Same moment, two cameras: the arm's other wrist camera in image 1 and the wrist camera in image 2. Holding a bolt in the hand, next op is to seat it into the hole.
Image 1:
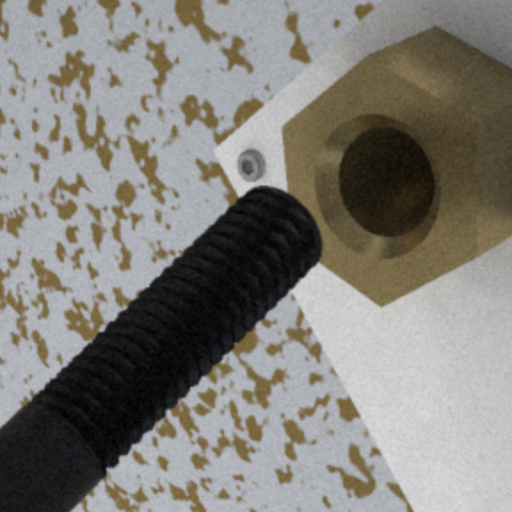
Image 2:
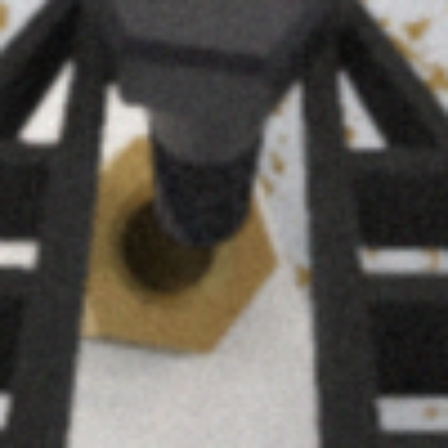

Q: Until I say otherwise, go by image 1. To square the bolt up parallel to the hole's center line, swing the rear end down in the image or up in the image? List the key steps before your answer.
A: Tip at (282,226)
30 mm back along its center line: (109,396)
If it were straight, that would be at (95,324)
The difference has a component of 71.9 px down in the image
At about 9.49 px/mm, that's 71.9 / 9.49 = 7.6 mm
Its rear end leans asin(7.6 / 30) = 15° that way, so its tip points up in the image
So: Up
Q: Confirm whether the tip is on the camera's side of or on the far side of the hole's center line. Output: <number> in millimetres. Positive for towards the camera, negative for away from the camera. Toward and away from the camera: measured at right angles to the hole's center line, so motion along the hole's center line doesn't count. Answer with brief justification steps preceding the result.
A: Image 1: tip at (282,226), hole at (374,189)
Image 2: tip at (203,201), hole at (173,242)
Let g be the gap along the axis, d the offset away from image 1's camera, and s the offset downward in image 1
s ≈ -1.1 mm
In image 1 it looks 10.5 mm out along the axis: 0.62 g + 0.78 d + 0.01 s = 10.5
In image 2 it looks -3.4 mm across the axis (down is positive): -1.0 d - 0.1 s = -3.4
Solving: g = 12.5 mm, d = 3.5 mm
So: -3.5
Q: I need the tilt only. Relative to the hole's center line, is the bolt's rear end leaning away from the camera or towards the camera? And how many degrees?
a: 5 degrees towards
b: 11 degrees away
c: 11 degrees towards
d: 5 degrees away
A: b
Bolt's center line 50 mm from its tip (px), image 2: (209,62)
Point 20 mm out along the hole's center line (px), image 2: (222,225)
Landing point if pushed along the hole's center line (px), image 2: (175,213)
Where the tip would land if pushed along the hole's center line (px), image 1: (348,192)
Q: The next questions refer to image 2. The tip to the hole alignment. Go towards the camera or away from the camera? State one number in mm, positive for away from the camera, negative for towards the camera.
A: -1.6
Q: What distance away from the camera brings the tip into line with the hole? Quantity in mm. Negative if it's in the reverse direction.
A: -1.6
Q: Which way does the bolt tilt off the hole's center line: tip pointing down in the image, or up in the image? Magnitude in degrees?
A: Down, 12 degrees
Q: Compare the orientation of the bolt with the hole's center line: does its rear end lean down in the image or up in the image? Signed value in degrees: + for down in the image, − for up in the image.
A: -12
